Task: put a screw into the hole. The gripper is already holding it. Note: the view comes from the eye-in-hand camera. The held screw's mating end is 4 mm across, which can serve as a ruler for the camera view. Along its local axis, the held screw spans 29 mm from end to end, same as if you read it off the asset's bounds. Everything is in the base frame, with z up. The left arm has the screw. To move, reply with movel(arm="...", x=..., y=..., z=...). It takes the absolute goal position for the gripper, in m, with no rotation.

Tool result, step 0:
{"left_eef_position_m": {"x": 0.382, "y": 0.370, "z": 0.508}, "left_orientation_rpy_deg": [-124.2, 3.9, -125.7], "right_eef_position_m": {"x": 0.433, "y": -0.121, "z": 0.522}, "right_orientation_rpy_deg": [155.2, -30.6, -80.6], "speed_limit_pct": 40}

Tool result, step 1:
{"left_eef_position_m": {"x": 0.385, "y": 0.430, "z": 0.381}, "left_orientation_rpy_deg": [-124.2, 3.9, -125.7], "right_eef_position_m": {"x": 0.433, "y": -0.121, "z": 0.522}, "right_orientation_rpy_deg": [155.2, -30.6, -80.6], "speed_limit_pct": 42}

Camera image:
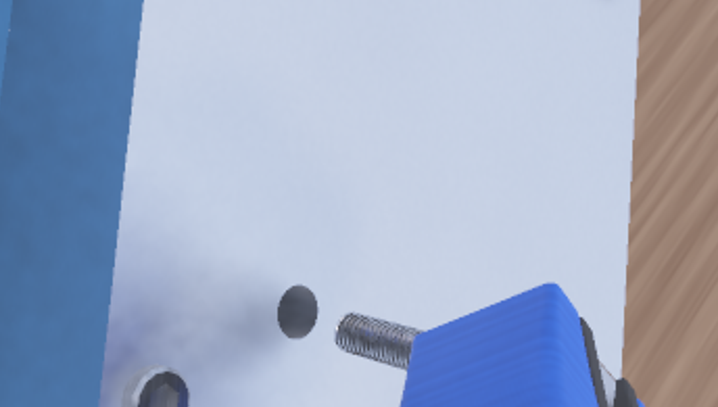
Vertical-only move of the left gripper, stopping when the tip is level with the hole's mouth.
movel(arm="left", x=0.385, y=0.430, z=0.376)
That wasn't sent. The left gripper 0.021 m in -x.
movel(arm="left", x=0.364, y=0.430, z=0.381)
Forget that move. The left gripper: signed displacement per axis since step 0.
{"x": 0.003, "y": 0.060, "z": -0.127}
